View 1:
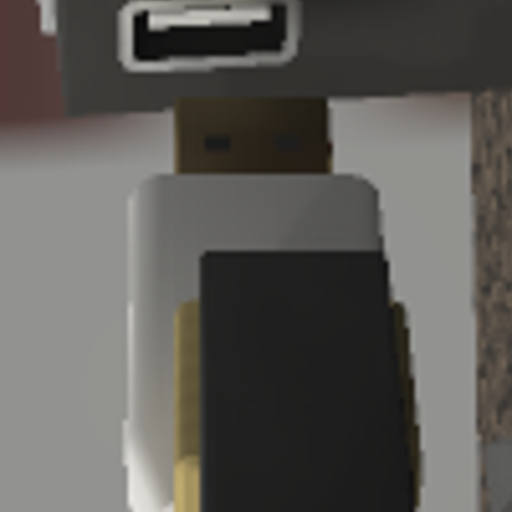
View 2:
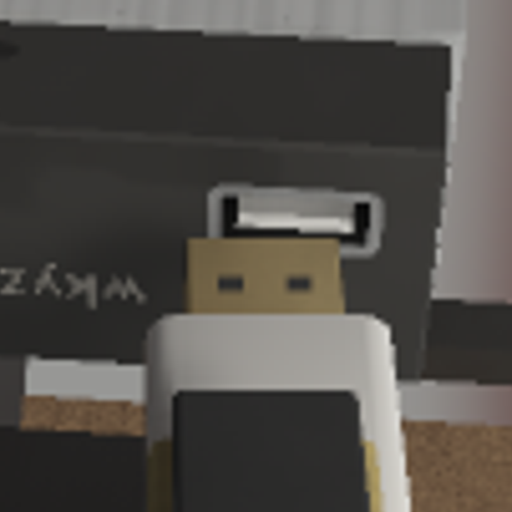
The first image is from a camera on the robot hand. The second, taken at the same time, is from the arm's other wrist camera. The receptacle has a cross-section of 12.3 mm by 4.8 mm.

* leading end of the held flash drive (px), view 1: (250,118)
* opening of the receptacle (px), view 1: (209,32)
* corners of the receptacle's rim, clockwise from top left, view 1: (132,11), (286,2), (285,52), (133,61)
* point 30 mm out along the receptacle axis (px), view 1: (255,274)
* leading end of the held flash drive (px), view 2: (260,259)
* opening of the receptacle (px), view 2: (294,220)
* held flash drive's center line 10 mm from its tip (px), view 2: (265,343)
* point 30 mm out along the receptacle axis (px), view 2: (273,489)
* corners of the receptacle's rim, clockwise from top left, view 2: (220,194), (371,202), (367,247), (219,238)
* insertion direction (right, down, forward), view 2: [0.10, -0.75, 0.65]
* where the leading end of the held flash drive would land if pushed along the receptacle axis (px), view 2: (267,193)
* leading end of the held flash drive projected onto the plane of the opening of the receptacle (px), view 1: (238,59)
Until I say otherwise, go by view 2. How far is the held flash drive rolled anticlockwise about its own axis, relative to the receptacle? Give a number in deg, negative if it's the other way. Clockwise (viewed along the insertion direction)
0
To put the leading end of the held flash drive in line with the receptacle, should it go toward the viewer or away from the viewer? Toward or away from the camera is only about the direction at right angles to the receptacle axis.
away
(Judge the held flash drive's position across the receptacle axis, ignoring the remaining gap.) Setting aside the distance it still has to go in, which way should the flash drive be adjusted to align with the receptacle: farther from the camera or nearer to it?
Farther
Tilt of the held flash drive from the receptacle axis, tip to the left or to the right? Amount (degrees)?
5° left
